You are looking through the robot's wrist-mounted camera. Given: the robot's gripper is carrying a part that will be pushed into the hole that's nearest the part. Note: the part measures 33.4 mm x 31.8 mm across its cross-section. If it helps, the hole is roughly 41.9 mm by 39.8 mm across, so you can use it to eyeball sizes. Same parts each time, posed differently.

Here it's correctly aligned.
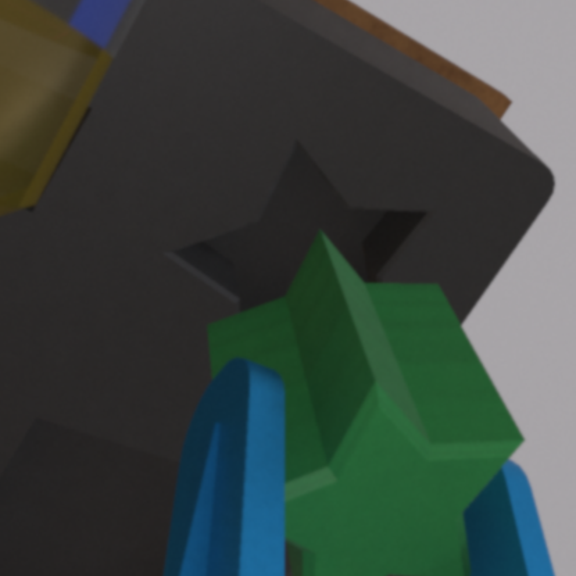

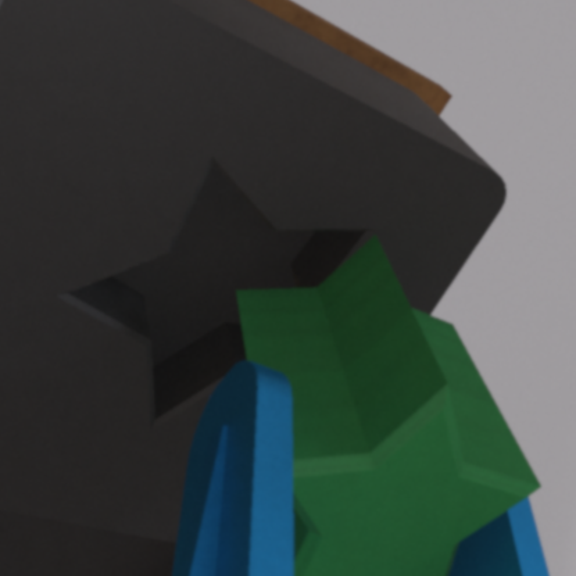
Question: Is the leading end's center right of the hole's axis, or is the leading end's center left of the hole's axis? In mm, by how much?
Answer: right, 12.3 mm

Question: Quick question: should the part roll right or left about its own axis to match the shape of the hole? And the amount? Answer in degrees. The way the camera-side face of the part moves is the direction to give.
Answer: left, 21 deg

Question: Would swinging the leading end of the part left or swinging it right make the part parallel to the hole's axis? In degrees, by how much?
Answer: left, 5 deg
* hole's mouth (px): (230, 303)

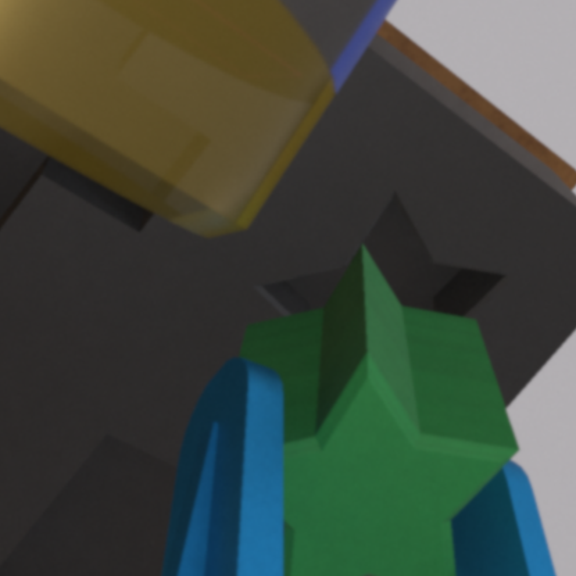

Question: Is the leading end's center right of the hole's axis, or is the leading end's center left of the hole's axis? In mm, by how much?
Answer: left, 5.2 mm

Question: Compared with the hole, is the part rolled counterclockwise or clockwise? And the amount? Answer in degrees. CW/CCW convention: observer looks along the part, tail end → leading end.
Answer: counterclockwise, 3 deg

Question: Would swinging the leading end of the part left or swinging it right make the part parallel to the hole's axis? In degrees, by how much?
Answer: left, 6 deg
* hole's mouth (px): (386, 318)

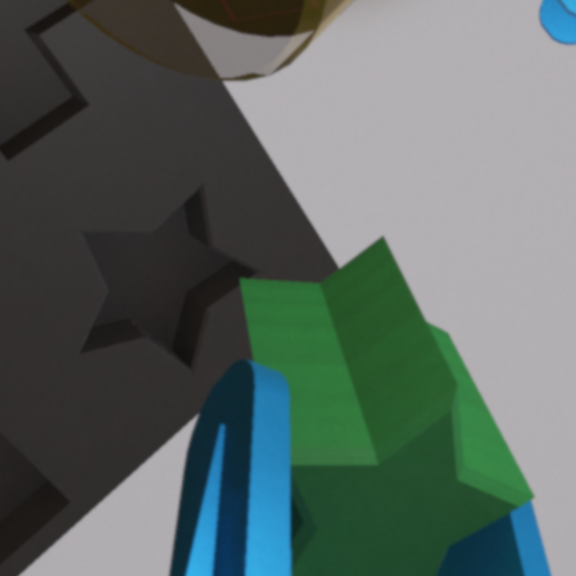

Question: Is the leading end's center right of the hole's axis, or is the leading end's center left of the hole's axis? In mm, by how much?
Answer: left, 0.7 mm

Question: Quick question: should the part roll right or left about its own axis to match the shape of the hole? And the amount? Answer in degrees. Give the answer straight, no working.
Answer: right, 3 deg

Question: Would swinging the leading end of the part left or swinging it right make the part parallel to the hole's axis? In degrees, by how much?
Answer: left, 20 deg
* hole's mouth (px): (166, 284)

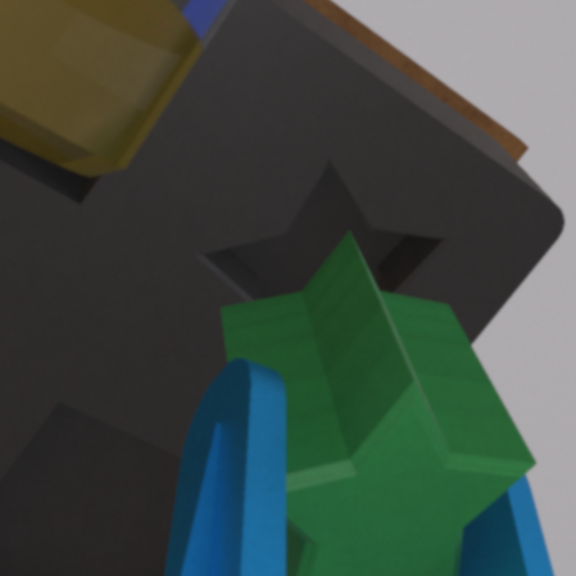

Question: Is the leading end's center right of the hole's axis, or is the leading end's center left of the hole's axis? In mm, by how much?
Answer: left, 1.2 mm

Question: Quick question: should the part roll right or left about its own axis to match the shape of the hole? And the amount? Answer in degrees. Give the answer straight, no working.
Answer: left, 6 deg

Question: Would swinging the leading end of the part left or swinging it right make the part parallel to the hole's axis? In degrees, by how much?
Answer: right, 2 deg
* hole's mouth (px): (327, 283)

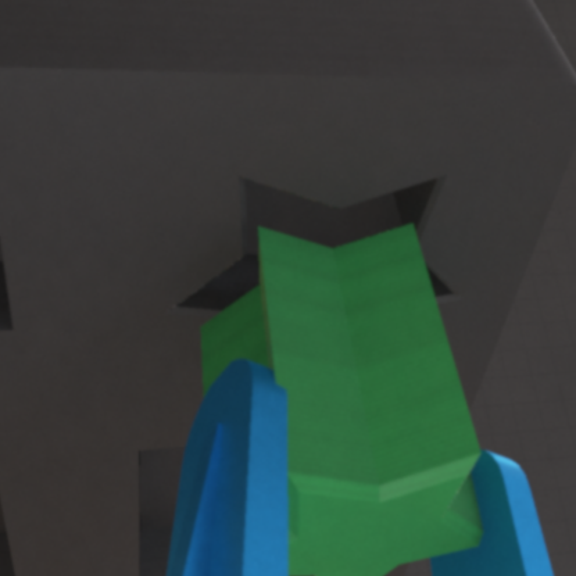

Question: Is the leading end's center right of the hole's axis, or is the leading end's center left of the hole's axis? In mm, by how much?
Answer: left, 1.1 mm

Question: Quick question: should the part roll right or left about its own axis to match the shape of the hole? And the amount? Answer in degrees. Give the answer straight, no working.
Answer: 0 deg

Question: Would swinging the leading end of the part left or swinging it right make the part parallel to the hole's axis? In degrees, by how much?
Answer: 0 deg
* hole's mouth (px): (327, 273)

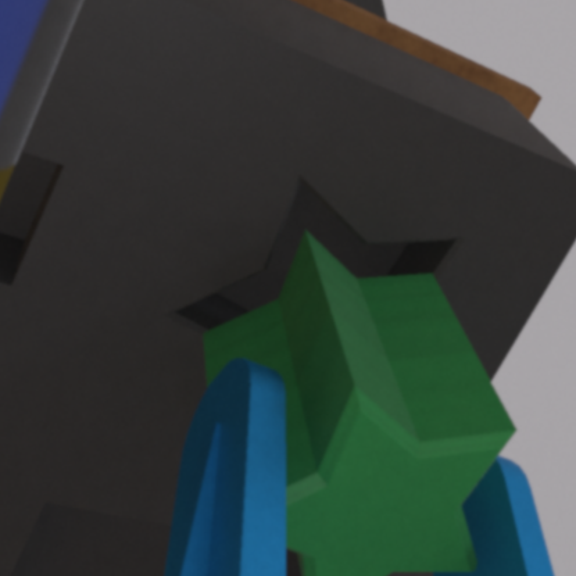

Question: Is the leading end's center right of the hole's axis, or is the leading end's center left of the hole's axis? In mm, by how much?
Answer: left, 1.0 mm

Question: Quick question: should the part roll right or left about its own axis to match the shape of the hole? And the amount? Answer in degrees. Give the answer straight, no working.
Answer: 0 deg

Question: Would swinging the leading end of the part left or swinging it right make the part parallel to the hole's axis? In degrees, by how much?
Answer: 0 deg
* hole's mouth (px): (328, 315)

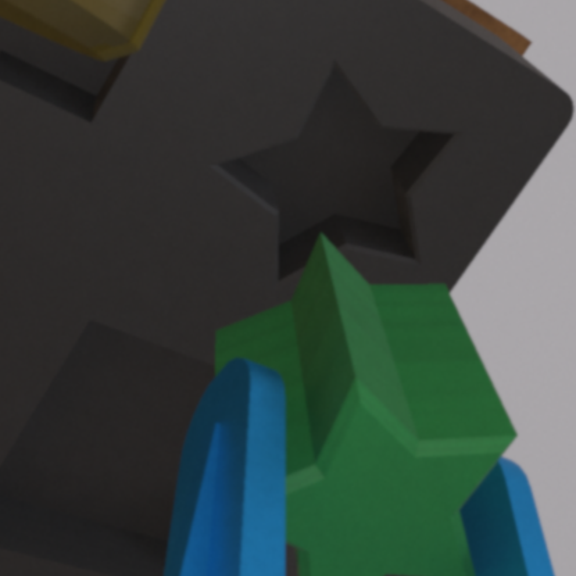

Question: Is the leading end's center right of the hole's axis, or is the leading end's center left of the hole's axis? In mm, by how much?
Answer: left, 8.9 mm

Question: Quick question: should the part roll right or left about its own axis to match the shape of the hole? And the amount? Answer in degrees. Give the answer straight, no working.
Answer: right, 4 deg

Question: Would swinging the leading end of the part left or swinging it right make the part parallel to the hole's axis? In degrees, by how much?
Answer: left, 2 deg
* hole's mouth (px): (342, 185)
